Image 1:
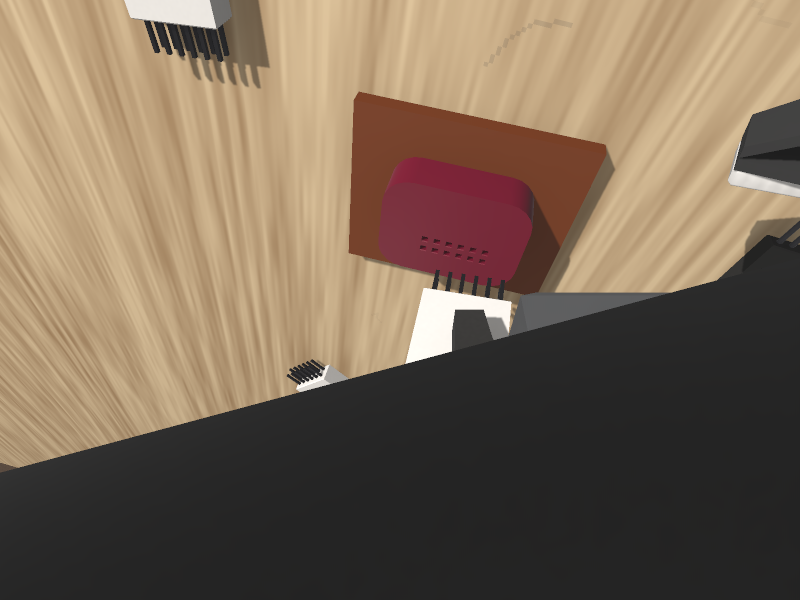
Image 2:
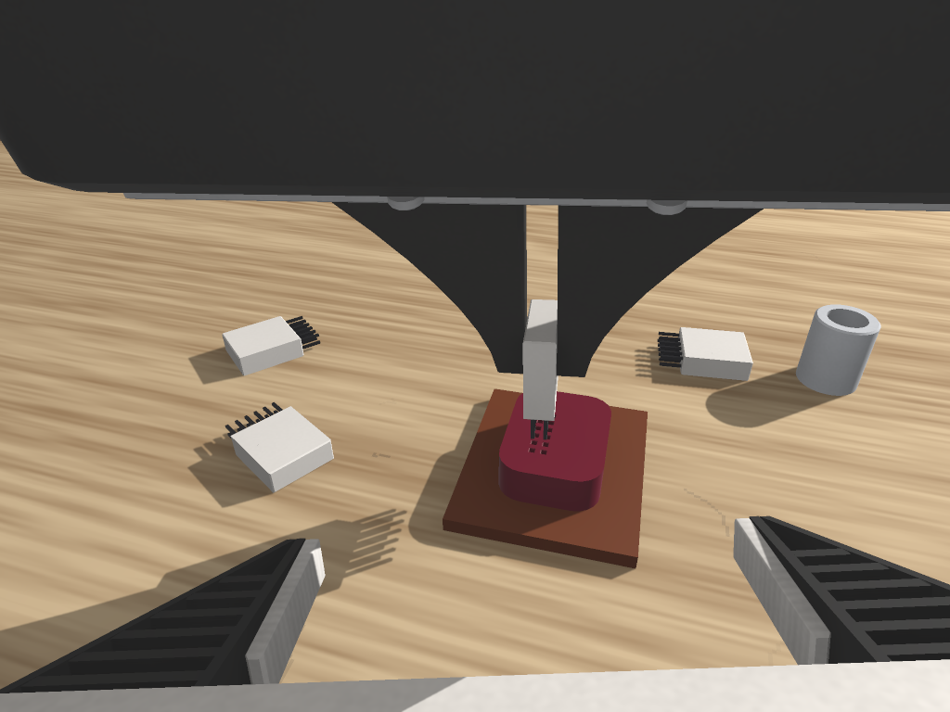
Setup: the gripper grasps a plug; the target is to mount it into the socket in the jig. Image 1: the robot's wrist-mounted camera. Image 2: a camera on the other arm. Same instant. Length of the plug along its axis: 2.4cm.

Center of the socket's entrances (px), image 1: (453, 250)
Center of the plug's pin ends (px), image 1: (469, 280)
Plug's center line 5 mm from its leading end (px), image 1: (466, 299)
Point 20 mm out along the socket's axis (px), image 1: (437, 324)
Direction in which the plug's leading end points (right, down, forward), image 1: [0.21, -0.76, 0.62]
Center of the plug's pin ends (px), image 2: (541, 418)
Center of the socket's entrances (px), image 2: (542, 432)
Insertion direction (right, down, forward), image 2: [0.01, 0.83, 0.55]
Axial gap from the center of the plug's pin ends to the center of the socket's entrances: 7.4 mm
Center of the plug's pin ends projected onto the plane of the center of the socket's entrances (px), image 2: (539, 444)
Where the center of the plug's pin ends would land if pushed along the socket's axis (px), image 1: (473, 255)
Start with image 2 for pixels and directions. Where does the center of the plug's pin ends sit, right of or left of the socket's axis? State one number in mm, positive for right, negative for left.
-0.5
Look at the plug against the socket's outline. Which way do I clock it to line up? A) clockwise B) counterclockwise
A
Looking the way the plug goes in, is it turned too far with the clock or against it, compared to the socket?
Against it
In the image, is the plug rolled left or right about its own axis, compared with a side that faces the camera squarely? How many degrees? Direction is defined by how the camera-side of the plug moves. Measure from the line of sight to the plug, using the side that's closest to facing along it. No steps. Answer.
4° left
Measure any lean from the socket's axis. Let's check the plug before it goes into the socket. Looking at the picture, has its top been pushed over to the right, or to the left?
Left
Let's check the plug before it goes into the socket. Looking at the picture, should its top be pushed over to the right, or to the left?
Right
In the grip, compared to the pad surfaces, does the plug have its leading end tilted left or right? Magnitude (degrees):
0°
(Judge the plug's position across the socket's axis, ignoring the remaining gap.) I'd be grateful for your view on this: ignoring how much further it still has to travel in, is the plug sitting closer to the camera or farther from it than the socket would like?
closer
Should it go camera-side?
No.
